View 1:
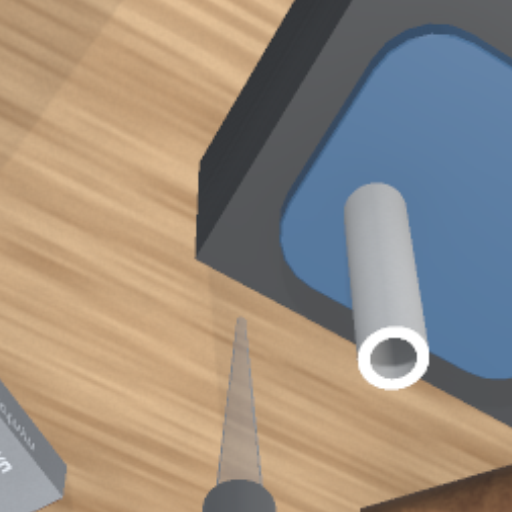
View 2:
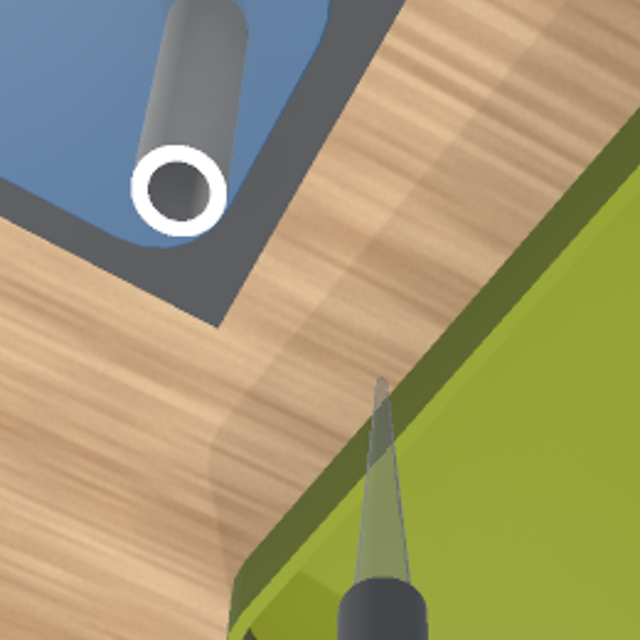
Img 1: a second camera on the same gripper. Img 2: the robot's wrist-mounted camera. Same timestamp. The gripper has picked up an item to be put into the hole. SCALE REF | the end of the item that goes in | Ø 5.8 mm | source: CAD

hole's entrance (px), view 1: (393, 358)
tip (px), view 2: (381, 381)
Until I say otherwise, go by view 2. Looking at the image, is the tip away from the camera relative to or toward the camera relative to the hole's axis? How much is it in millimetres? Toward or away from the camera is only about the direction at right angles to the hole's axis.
away, 12.1 mm
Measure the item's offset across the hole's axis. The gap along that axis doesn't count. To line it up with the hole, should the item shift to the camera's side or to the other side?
the camera's side
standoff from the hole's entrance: 15.3 mm
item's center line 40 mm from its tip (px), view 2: (382, 594)
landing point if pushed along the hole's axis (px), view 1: (241, 265)
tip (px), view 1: (241, 320)
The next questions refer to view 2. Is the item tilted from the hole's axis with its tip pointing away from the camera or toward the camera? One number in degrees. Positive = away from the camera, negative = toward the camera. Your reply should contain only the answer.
0
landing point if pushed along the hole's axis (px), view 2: (381, 314)
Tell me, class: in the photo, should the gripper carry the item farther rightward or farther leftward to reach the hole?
It should carry it farther leftward.
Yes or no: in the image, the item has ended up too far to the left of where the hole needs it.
No
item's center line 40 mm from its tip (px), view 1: (239, 493)
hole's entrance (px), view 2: (179, 191)
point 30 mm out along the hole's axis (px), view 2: (156, 322)
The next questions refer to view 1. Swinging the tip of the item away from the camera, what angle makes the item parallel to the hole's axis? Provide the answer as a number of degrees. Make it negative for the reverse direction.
0
